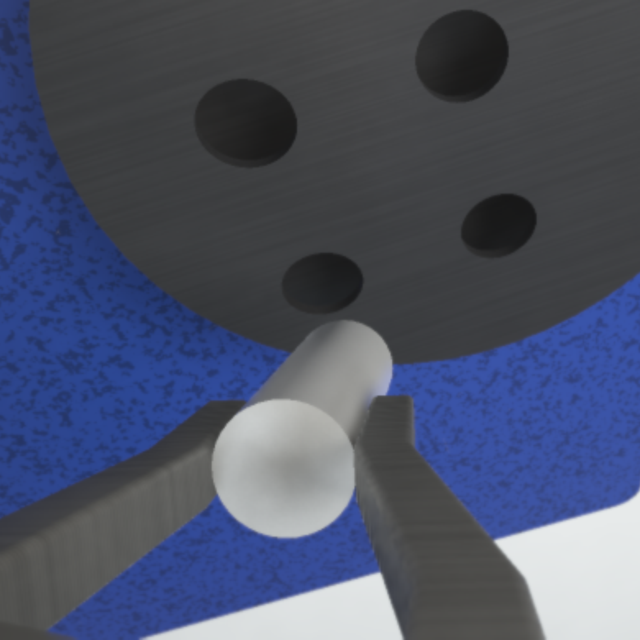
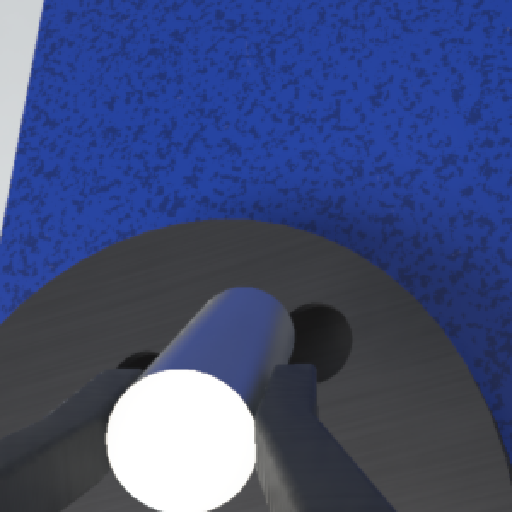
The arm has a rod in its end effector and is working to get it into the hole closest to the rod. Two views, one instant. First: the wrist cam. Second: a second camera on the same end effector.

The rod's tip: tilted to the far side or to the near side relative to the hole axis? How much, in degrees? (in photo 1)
32° to the far side

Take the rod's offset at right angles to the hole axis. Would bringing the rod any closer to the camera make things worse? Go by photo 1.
Yes

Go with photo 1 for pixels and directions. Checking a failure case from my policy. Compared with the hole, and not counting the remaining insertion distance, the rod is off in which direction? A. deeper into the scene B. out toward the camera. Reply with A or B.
B
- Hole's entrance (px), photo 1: (323, 284)
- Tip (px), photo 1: (344, 367)
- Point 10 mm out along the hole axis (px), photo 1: (325, 302)
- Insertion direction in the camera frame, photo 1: [-0.24, -0.60, 0.76]
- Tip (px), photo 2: (244, 336)
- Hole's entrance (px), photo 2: (312, 342)
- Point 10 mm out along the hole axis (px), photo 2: (303, 335)
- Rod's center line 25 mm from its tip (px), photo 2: (227, 365)
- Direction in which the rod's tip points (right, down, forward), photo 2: [0.00, -0.12, 0.99]
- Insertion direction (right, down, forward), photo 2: [0.25, 0.41, 0.88]
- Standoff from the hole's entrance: 51.2 mm
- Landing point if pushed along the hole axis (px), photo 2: (302, 371)
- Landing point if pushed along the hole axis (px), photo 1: (328, 262)

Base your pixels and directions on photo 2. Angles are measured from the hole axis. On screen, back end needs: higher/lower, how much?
Higher, 32°

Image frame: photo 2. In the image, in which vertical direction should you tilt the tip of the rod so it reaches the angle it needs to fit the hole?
Down
